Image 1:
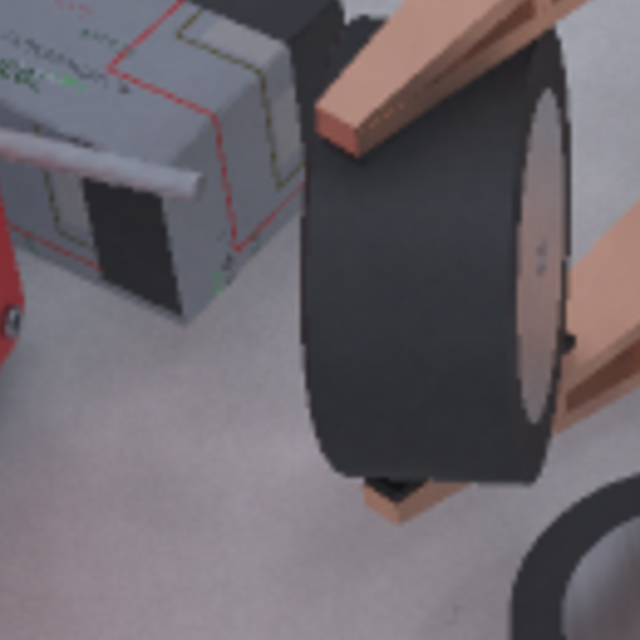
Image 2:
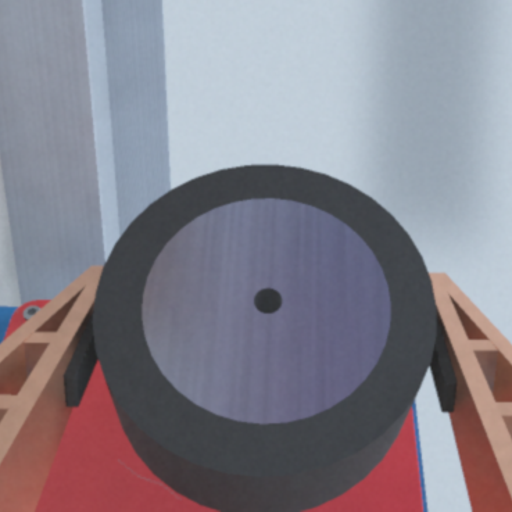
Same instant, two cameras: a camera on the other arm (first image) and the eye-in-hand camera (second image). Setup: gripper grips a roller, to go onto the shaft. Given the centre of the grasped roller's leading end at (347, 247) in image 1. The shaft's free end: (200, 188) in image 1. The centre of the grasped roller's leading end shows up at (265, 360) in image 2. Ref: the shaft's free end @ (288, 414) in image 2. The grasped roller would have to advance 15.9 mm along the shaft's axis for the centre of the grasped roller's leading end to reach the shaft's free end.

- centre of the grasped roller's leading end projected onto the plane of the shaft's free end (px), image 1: (205, 214)
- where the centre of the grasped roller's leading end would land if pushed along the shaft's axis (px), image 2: (265, 415)
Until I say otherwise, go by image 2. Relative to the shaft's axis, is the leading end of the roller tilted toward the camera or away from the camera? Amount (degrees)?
away, 12.2°
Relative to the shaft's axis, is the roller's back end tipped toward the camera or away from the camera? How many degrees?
toward, 12.2°
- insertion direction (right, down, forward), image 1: [-0.95, -0.24, 0.20]
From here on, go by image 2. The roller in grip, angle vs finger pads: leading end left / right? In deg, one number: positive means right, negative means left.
-1.8
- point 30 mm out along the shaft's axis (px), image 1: (472, 251)
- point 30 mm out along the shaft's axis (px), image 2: (292, 302)
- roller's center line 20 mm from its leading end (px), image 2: (268, 301)
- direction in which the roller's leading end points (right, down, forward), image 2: [-0.08, 0.60, 0.80]
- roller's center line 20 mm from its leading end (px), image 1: (539, 257)
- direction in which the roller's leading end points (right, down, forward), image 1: [-0.99, -0.06, 0.09]
